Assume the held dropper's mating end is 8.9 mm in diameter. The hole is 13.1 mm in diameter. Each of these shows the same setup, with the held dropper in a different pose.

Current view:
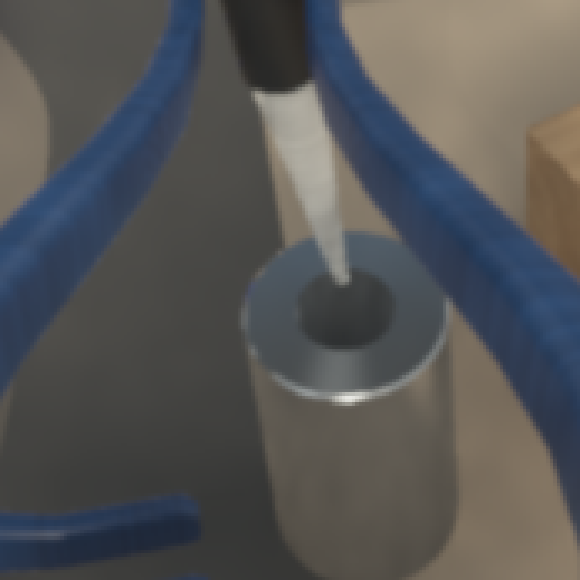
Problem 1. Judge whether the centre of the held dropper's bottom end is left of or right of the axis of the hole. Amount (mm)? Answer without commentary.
0.1 mm left
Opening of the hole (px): x=345, y=308
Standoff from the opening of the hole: 0.3 mm

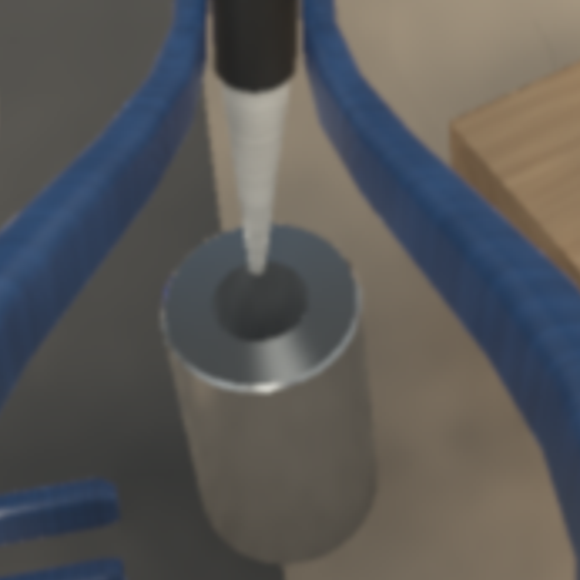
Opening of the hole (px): x=260, y=300
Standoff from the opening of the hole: 2.2 mm

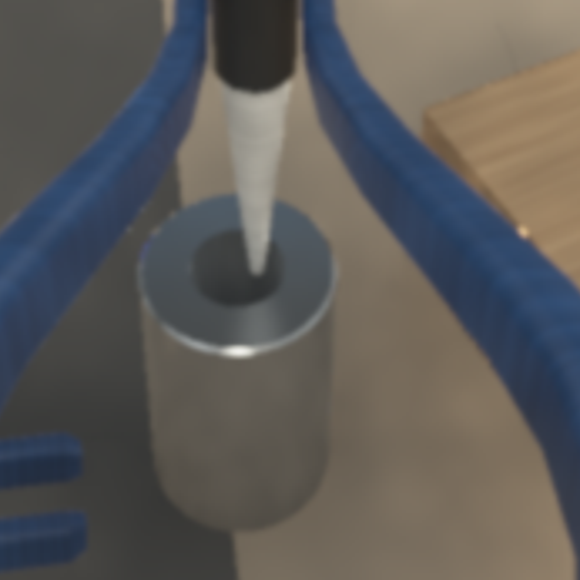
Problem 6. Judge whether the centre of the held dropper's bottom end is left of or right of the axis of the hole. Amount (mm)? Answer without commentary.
2.6 mm right
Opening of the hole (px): x=237, y=267
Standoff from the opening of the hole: 0.5 mm

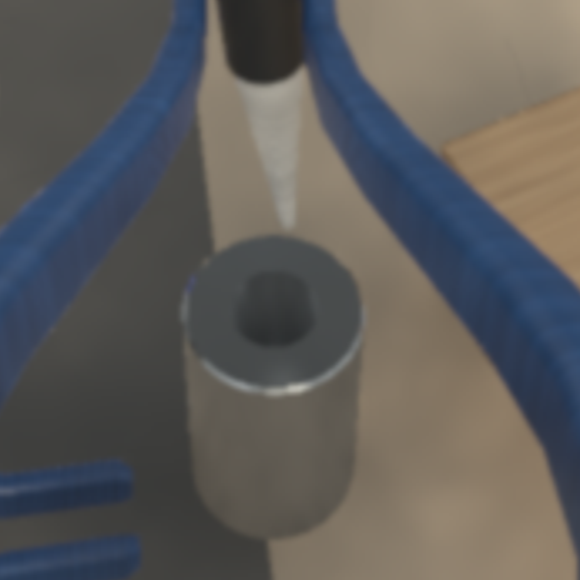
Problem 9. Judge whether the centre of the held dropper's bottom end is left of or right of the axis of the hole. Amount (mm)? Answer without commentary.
1.9 mm right
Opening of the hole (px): x=274, y=308
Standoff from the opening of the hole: 18.6 mm

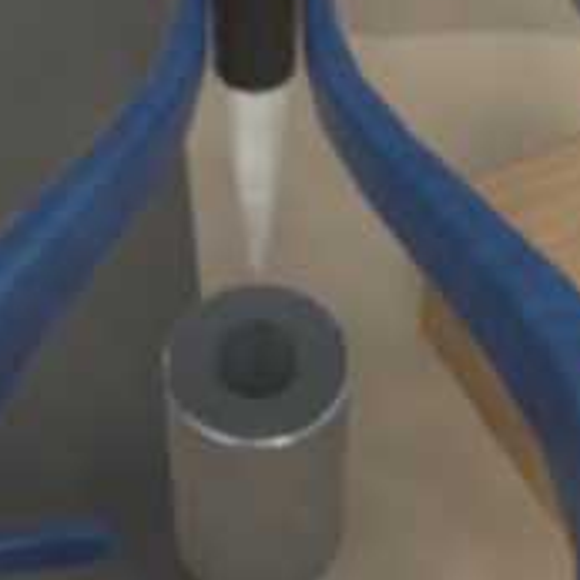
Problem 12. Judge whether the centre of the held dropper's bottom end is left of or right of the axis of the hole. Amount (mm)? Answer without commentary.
0.0 mm
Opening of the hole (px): x=257, y=358
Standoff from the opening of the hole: 19.8 mm

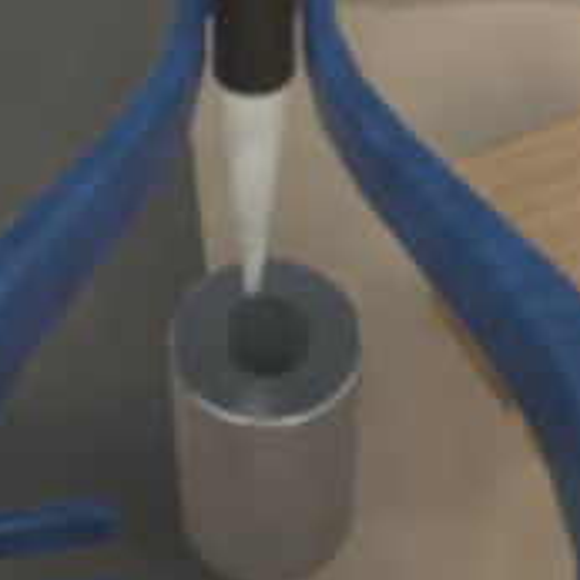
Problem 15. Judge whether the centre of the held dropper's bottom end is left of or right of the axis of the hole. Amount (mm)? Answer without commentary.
1.9 mm left
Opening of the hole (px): x=267, y=335
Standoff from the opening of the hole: 11.5 mm

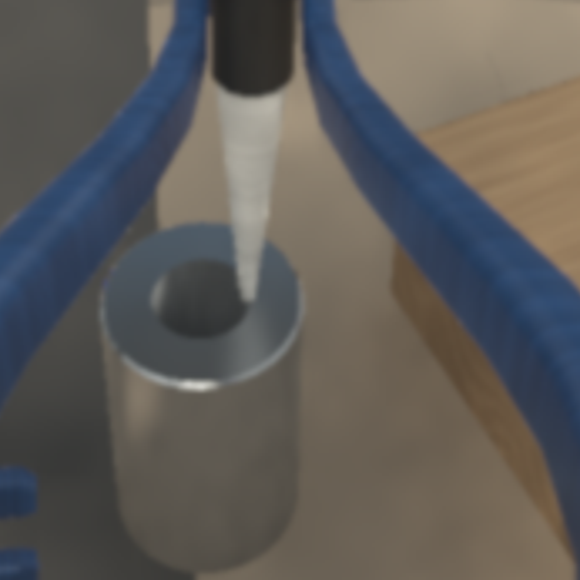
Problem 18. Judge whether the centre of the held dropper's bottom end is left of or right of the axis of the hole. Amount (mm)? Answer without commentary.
6.1 mm right
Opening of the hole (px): x=202, y=297
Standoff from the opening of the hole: 0.2 mm

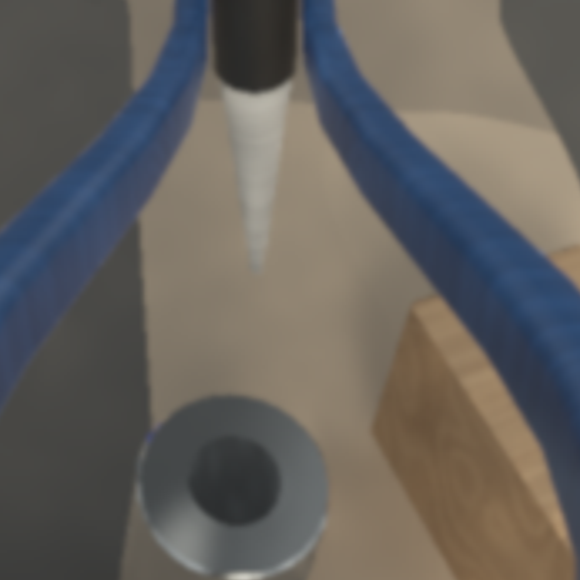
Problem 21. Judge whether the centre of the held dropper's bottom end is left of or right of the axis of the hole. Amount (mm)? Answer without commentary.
3.3 mm left
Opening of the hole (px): x=234, y=479
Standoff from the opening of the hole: 26.4 mm
